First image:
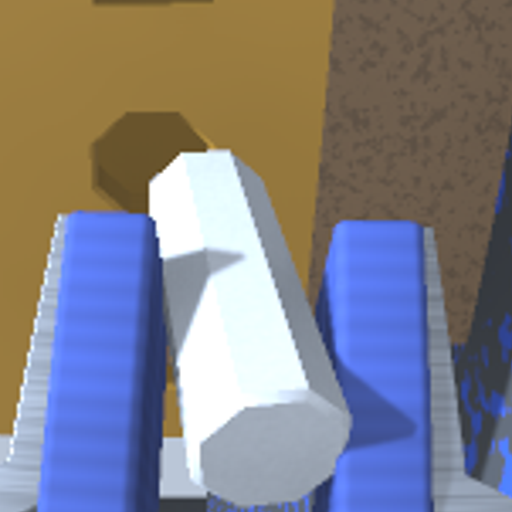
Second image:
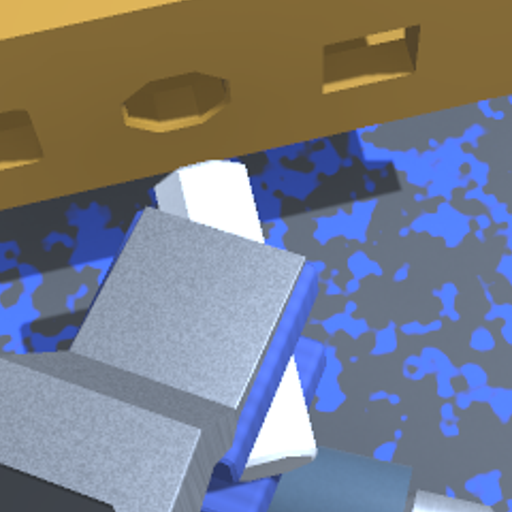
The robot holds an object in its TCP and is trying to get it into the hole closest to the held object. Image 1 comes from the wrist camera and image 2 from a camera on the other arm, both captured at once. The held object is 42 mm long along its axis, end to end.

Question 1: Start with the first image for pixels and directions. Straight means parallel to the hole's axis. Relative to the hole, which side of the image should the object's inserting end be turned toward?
Right
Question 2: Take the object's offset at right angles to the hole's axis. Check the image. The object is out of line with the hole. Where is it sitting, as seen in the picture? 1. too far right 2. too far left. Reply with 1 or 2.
1
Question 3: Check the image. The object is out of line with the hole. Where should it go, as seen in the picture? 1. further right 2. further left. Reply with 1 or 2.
2
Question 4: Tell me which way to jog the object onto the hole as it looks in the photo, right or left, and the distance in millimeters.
Left, 6.0 millimeters
